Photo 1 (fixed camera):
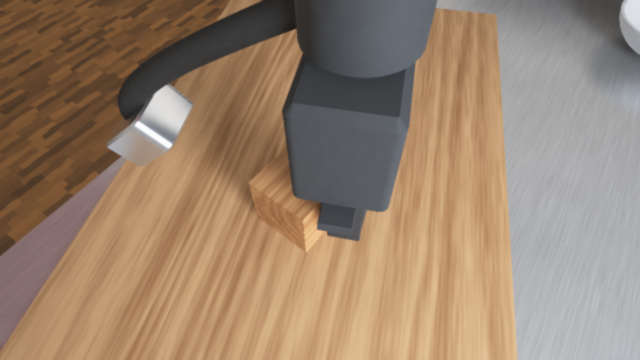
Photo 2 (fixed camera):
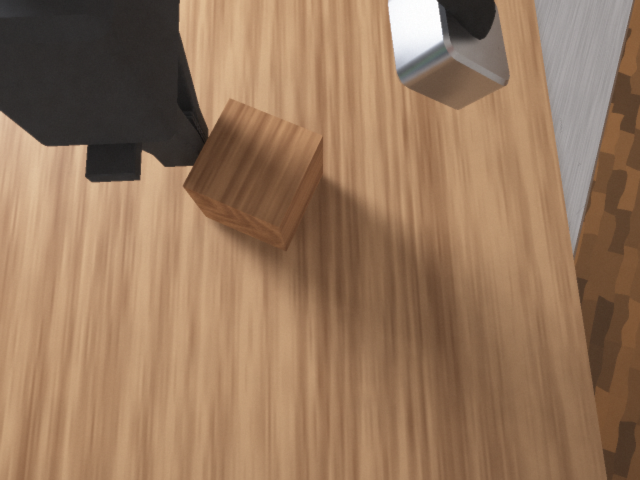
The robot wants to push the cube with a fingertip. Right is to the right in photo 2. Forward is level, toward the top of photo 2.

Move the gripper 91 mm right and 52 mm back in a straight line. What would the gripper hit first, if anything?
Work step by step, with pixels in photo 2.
Path of the gripper's tip: (186, 147) to (366, 245)
Height above the table: 26 mm to 26 mm
After 1 mm, a finger hits the cube at (200, 153).
Answer: The cube
